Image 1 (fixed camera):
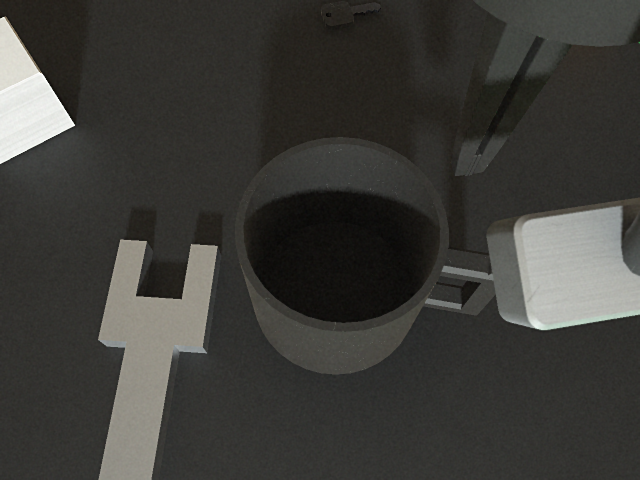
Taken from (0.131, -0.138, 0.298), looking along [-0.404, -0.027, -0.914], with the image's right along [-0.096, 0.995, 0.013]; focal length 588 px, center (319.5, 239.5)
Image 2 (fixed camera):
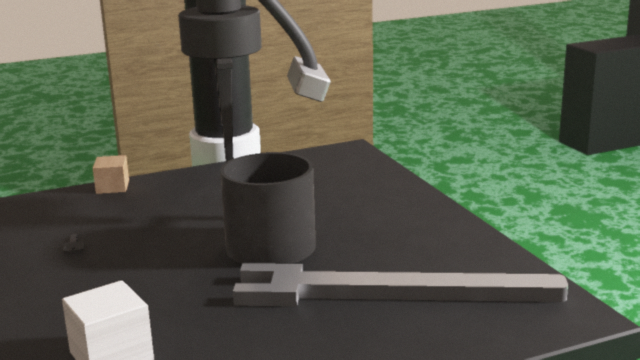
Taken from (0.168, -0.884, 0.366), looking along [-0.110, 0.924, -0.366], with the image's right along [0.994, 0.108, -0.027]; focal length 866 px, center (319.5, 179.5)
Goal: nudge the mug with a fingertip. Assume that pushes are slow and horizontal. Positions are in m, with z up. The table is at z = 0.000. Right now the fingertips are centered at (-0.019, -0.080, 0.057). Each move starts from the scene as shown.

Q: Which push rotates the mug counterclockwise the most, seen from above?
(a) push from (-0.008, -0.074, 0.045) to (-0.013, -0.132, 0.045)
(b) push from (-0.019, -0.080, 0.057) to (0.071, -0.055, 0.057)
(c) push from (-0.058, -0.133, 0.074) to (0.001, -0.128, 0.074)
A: (a)

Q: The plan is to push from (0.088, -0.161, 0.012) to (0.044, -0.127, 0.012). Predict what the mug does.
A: It slides, and turns counterclockwise by about 25° (seen from above).

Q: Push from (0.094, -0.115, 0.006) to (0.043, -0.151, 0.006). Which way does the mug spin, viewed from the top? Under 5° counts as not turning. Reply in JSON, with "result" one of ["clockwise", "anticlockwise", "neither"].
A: {"result": "clockwise"}

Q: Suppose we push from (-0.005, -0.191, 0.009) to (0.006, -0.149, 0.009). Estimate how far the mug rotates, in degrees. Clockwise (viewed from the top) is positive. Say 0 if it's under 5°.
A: 18

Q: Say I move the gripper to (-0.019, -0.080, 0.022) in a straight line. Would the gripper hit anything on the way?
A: No

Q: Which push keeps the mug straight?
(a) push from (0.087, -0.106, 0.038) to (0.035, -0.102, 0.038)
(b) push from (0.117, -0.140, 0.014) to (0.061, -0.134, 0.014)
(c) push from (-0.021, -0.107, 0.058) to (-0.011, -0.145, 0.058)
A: (b)
